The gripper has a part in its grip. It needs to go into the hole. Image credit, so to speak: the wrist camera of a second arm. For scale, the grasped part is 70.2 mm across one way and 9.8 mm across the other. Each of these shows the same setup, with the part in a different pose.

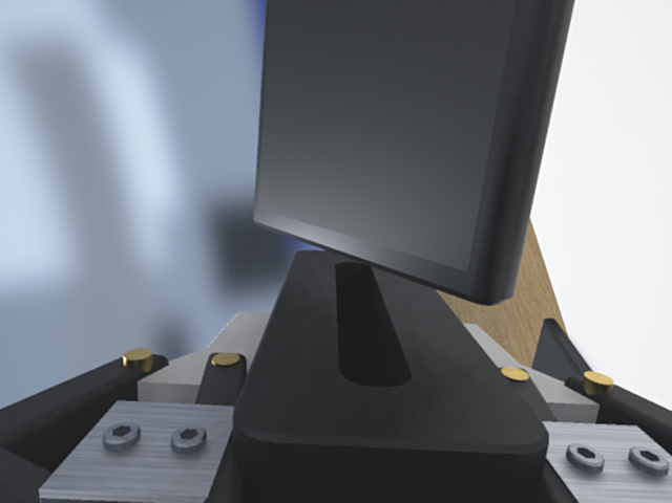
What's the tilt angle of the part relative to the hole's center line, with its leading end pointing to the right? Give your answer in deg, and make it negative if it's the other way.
-2

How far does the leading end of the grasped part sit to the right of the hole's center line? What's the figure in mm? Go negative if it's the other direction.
-3
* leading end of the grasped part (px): (351, 253)

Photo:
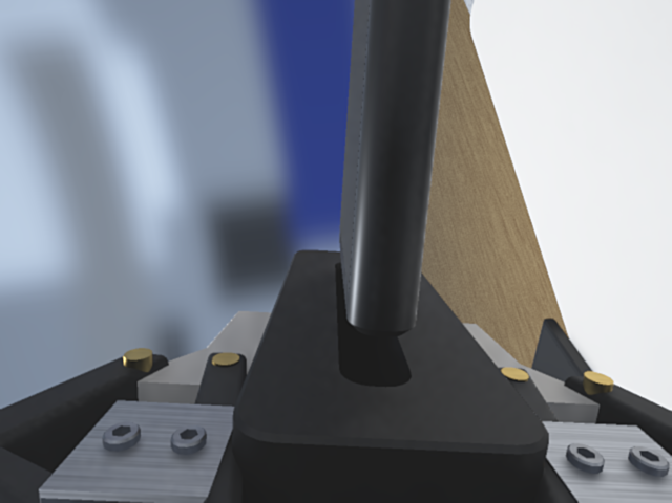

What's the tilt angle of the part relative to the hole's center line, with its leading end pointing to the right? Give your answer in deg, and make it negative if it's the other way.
0

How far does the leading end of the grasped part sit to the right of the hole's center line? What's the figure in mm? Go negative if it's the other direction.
0
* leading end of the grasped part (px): (363, 273)

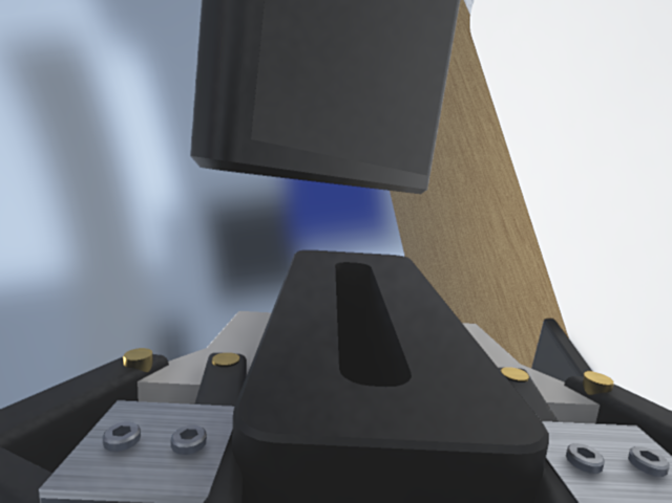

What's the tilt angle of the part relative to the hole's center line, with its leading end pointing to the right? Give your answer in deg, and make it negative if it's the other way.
-4

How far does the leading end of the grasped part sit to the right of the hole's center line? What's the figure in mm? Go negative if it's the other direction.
-6
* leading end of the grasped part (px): (341, 184)

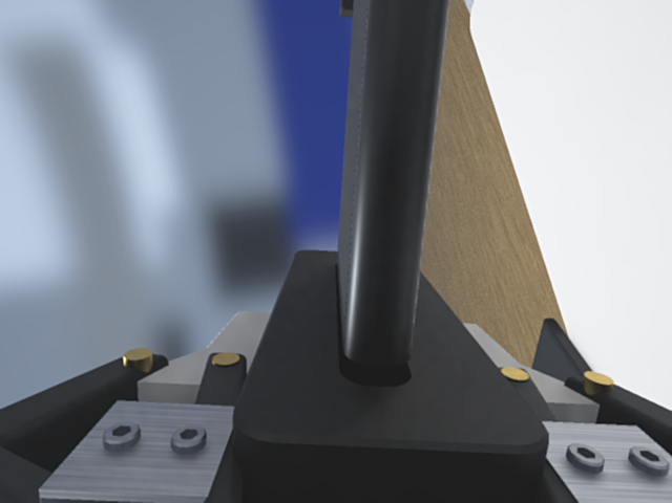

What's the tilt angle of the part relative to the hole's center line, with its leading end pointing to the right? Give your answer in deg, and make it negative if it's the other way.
0

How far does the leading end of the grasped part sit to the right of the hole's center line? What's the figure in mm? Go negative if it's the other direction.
0
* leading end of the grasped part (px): (361, 294)

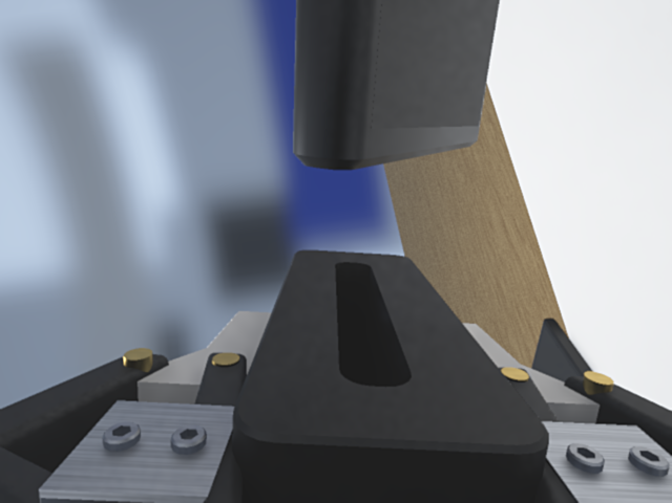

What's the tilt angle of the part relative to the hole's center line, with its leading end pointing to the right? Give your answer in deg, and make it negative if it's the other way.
-1

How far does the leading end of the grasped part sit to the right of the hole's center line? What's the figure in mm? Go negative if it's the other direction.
8
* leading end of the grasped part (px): (413, 152)

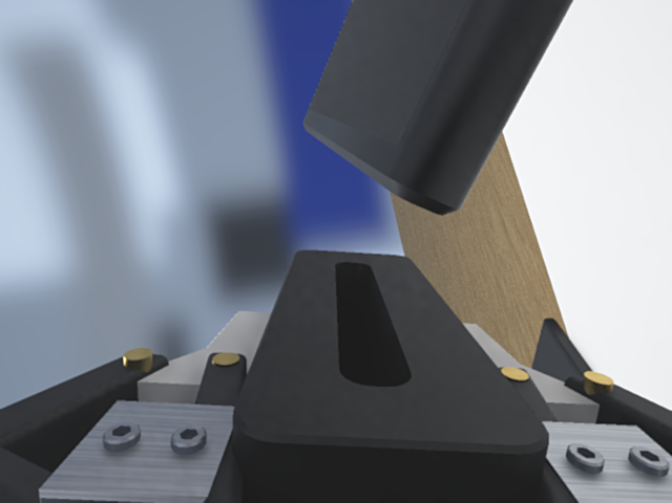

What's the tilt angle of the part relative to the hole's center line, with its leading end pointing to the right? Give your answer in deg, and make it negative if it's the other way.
-21

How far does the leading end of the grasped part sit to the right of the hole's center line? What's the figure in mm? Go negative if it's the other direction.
-4
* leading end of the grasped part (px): (349, 157)

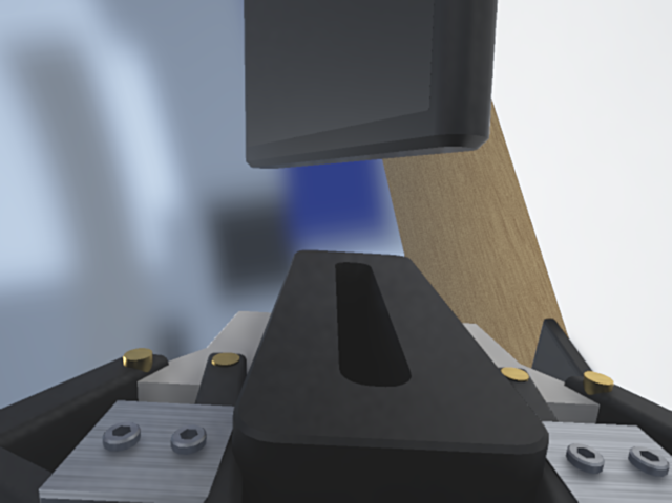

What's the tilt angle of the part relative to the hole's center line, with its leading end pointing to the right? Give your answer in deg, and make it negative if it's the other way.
3

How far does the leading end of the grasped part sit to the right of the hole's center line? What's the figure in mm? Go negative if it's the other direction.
-8
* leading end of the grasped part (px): (331, 161)

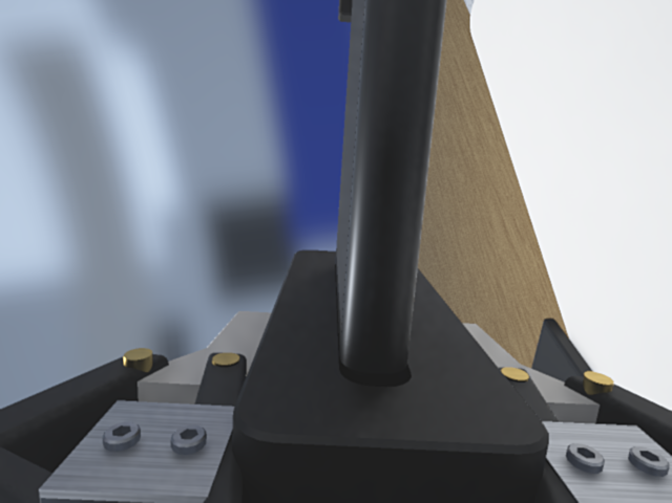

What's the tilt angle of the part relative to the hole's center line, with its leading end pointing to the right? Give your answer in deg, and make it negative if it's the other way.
0

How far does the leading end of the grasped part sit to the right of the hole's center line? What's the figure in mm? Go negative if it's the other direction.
0
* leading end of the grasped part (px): (358, 300)
